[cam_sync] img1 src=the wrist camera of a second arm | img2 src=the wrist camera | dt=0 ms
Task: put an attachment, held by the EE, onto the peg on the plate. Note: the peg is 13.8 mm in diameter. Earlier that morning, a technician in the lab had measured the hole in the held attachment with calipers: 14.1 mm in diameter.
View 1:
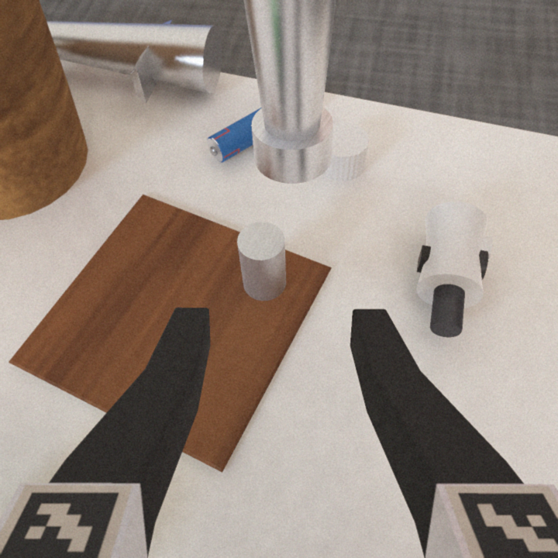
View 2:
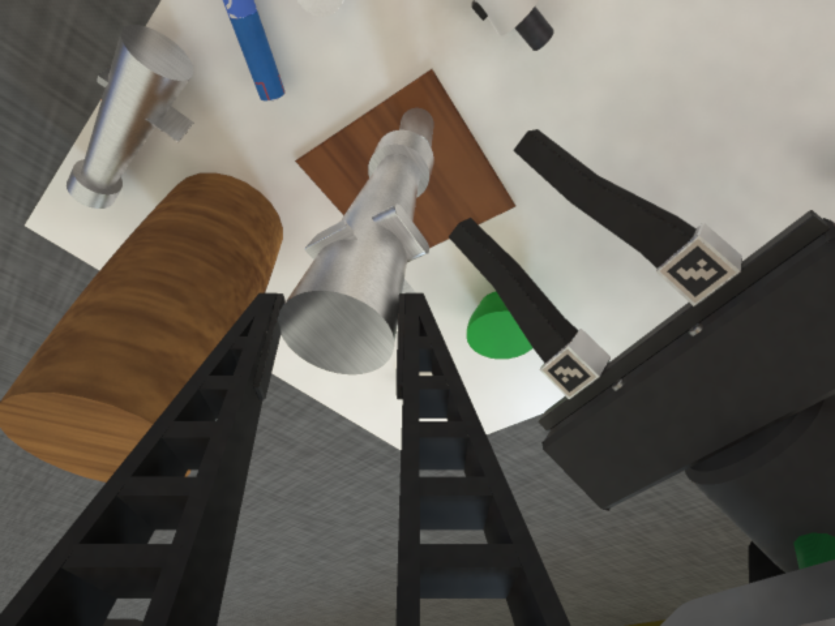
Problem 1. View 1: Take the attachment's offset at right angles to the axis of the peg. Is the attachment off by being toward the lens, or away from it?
Away from the lens, 5.6 mm.
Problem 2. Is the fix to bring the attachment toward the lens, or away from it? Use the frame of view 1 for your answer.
Toward the lens, 5.6 mm.
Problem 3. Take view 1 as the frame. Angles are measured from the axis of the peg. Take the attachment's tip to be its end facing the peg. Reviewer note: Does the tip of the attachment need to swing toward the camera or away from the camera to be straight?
The tip needs to swing 5° away from the camera.
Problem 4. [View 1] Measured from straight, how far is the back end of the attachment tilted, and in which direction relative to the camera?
5°, away from the camera
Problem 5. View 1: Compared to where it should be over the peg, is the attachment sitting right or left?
right
